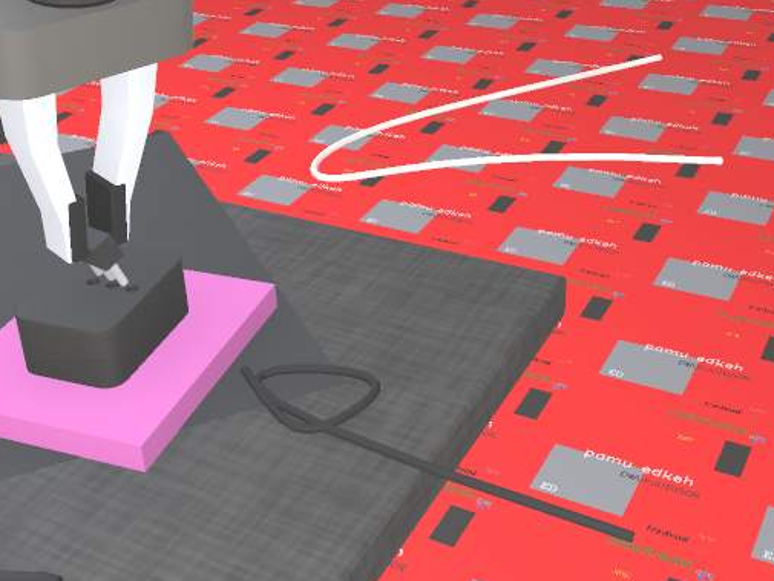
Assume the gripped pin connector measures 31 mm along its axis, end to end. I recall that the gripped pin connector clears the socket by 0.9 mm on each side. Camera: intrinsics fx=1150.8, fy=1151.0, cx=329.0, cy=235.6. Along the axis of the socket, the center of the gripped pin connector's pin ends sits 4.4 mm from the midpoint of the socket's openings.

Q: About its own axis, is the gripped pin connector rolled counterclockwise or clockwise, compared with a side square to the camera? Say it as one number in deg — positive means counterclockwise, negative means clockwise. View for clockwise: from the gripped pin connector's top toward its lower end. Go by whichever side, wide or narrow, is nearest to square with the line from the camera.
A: 18
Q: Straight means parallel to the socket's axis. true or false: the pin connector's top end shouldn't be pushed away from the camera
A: false
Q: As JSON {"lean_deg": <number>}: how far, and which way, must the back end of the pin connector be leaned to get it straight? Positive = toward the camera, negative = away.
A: {"lean_deg": -4}
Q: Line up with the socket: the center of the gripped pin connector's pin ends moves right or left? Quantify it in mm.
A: 0.3 mm left
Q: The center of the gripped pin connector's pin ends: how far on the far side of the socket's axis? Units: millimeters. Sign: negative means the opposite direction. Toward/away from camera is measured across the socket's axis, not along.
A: -0.2
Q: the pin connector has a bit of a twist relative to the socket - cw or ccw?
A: cw
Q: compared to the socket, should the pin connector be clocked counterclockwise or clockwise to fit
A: counterclockwise
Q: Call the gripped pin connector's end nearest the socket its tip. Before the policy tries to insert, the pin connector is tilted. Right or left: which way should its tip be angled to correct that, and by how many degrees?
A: Left, 21 degrees
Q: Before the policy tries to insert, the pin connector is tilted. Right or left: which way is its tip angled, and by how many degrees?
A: Right, 21 degrees
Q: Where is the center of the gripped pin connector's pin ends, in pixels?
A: (112, 277)
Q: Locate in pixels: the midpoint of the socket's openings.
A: (112, 284)
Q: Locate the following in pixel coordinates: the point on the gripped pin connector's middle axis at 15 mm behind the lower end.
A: (98, 257)
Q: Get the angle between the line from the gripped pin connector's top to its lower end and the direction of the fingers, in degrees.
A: 27
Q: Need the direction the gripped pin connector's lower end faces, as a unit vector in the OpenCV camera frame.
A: [0.38, 0.73, 0.57]
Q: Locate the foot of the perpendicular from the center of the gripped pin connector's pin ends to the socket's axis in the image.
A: (111, 277)
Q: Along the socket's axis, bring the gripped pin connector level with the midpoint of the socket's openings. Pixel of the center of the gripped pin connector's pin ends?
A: (113, 284)
